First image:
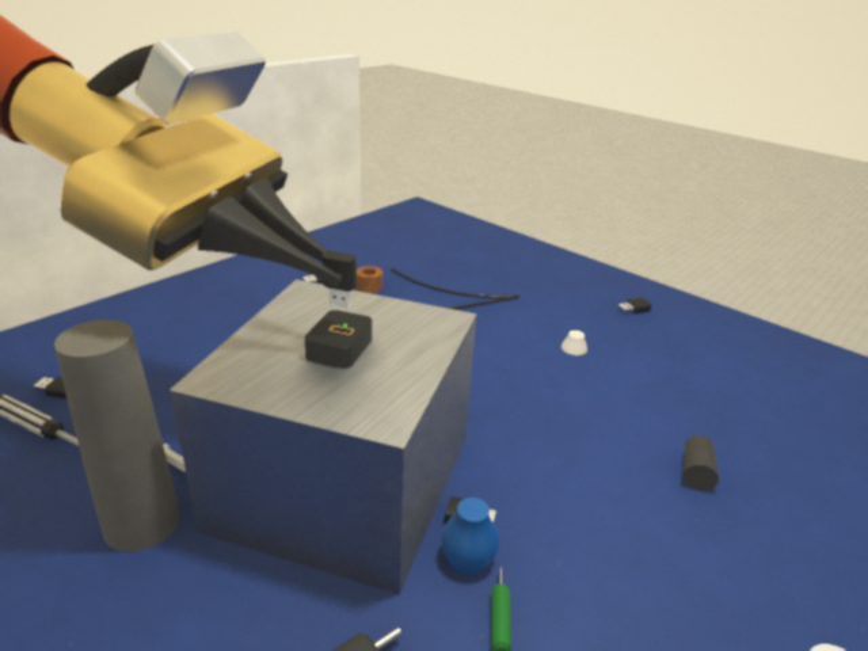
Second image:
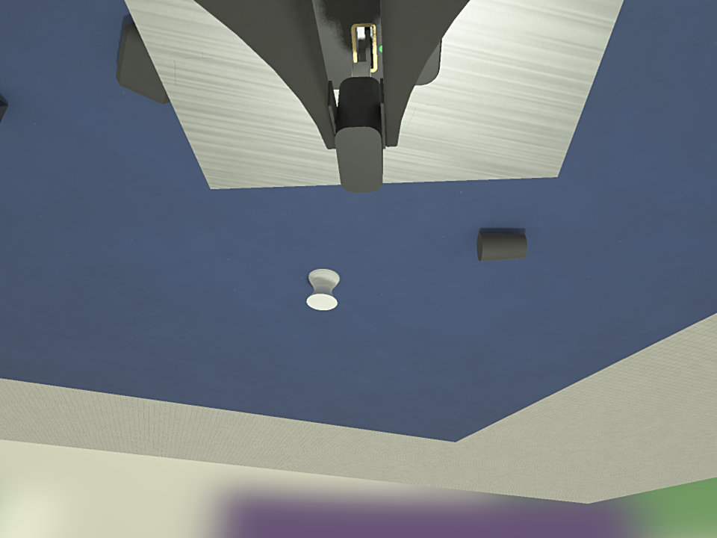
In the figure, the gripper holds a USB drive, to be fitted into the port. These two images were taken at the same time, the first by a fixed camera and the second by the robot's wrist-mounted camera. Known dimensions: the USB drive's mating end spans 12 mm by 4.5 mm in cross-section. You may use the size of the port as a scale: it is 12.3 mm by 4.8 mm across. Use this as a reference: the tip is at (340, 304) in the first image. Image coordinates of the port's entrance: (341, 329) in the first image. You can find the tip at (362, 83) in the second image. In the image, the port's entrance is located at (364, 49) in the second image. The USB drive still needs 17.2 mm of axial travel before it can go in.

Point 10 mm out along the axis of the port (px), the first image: (341, 315)
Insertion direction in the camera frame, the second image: [0.03, -0.81, 0.59]
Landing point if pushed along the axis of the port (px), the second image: (364, 49)
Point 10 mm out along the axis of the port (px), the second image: (363, 68)
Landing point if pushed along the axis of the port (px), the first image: (341, 330)
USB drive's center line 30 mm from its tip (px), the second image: (359, 159)
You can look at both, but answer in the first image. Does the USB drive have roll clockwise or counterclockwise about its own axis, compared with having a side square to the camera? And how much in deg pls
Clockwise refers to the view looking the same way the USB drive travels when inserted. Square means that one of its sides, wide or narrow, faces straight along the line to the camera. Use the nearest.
Hard to tell from this view: probably between 29 degrees clockwise and 2 degrees counterclockwise. I'd look again from closer, or from another side.
